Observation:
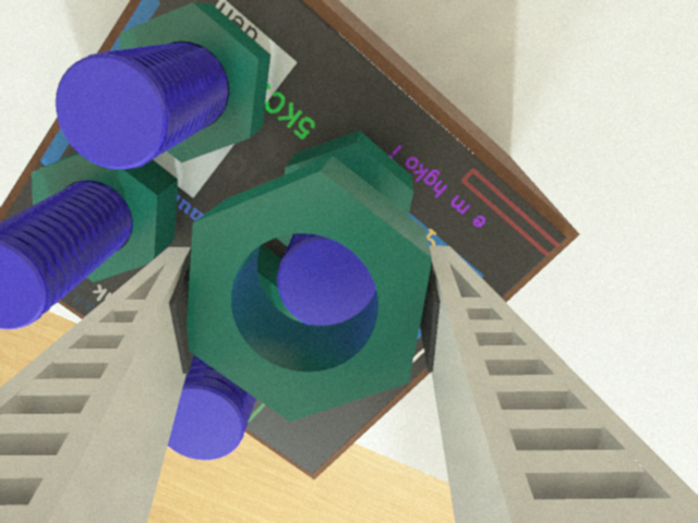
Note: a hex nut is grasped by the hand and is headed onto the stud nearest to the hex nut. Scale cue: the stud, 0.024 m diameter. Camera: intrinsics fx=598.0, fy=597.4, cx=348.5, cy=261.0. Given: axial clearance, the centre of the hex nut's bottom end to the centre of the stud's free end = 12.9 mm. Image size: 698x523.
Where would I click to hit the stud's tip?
(328, 285)
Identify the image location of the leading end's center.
(318, 268)
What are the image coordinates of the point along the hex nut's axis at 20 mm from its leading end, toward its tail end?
(304, 304)
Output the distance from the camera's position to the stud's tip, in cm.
13.3 cm
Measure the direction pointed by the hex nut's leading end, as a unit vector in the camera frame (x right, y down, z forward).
[0.07, -0.29, 0.96]
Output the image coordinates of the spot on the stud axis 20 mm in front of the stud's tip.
(319, 328)
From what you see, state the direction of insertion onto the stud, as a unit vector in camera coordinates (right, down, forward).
[0.06, -0.38, 0.92]
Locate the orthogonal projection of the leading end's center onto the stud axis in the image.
(322, 311)
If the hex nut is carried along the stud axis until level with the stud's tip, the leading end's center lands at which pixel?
(324, 244)
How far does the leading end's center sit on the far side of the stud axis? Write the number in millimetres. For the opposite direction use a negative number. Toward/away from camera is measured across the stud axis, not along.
-9.2
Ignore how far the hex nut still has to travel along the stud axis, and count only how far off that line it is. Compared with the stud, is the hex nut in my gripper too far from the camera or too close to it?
It's too close to the camera.
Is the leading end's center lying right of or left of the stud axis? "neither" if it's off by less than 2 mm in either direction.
Left
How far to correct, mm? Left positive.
-2.8 mm
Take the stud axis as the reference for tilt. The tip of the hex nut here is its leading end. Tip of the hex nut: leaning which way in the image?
Right
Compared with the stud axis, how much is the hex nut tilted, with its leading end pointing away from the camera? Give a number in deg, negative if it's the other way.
+5
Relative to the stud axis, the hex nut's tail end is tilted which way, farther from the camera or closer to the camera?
Closer
